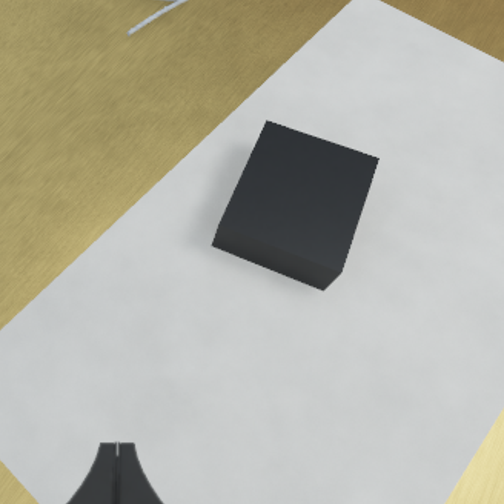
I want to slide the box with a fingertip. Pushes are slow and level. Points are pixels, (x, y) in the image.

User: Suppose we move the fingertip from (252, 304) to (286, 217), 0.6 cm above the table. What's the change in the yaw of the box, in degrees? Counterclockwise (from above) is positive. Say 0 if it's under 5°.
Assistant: 0

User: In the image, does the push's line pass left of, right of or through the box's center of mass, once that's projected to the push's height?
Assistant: Through it

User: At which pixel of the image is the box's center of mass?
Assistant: (294, 202)

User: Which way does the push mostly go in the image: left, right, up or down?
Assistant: up
